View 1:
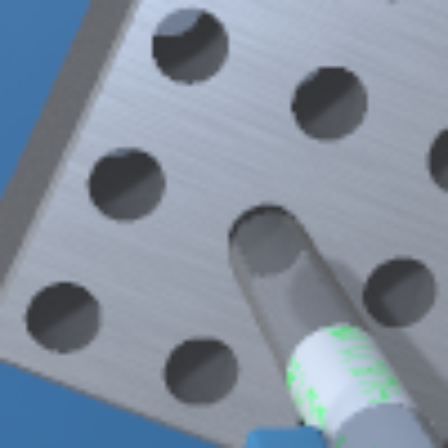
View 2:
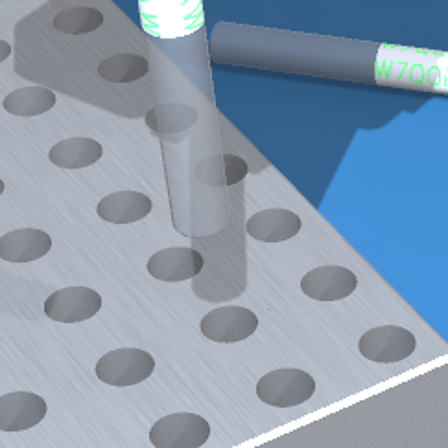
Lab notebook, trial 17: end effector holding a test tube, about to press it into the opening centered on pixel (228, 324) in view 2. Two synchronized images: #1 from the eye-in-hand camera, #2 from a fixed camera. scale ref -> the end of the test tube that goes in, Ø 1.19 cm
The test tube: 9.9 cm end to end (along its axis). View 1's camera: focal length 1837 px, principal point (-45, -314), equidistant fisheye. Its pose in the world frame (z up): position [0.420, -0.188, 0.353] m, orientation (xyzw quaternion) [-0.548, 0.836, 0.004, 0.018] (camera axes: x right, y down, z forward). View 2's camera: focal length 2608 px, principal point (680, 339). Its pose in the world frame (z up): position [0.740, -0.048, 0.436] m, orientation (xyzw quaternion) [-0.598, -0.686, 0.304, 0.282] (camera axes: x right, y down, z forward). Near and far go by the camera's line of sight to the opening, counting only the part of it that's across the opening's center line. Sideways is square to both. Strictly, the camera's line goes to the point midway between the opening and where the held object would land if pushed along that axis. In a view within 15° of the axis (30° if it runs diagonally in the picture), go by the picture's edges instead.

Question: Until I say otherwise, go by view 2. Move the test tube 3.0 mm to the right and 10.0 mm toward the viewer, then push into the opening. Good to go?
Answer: Not yet. That move goes the wrong way. Move the test tube 3.0 mm to the right and 10.0 mm away from the viewer. Then guide it straight in.

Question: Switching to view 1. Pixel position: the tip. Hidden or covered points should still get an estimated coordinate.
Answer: (269, 250)

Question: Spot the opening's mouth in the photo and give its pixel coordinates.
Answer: (265, 240)

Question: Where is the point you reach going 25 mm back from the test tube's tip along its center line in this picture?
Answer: (300, 307)

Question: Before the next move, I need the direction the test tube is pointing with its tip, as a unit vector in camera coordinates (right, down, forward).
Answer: [0.00, 0.00, 1.00]

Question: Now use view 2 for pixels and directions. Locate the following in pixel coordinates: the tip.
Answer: (202, 222)

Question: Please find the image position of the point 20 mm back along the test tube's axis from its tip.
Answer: (190, 143)

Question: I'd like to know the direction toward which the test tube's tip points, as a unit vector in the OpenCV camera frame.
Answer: [0.00, 0.77, 0.63]

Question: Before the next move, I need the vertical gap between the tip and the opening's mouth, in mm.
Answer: 36.4 mm

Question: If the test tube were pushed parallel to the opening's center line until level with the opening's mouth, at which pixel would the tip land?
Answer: (218, 355)

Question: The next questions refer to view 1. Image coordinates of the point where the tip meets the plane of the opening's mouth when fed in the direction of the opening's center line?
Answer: (239, 186)

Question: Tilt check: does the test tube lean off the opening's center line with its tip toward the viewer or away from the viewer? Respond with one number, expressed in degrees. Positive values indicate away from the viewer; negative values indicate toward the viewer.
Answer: -2
